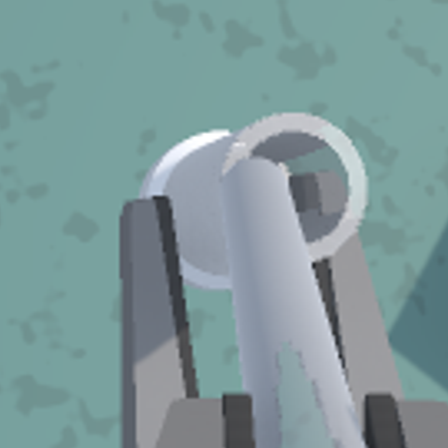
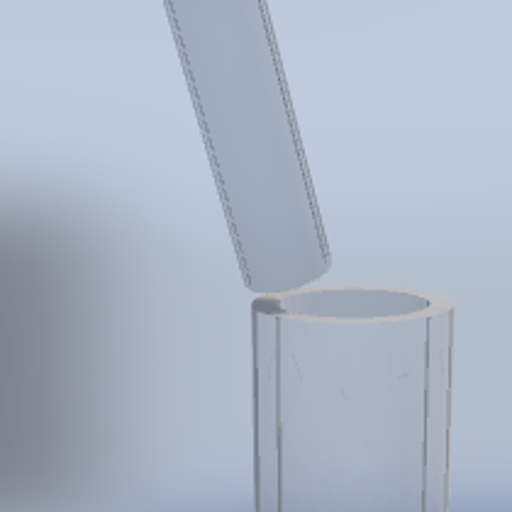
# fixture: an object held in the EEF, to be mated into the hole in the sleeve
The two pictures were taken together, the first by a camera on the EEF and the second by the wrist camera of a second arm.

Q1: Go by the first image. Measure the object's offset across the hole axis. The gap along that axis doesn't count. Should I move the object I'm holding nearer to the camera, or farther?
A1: I should move it farther.

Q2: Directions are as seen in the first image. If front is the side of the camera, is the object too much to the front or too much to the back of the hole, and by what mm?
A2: Too much to the front, 5.1 mm.

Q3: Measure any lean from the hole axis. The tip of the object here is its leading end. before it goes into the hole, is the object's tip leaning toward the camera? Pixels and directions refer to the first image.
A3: no

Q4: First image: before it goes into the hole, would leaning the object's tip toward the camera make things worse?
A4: no

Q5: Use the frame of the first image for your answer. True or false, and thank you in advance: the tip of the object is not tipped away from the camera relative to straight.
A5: False

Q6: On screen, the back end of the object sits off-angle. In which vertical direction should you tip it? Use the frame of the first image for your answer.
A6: Up

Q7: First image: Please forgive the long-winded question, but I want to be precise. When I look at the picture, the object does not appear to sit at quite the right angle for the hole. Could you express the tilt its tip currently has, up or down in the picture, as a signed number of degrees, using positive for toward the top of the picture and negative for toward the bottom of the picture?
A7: +10°

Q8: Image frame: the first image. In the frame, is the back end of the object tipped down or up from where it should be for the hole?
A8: down
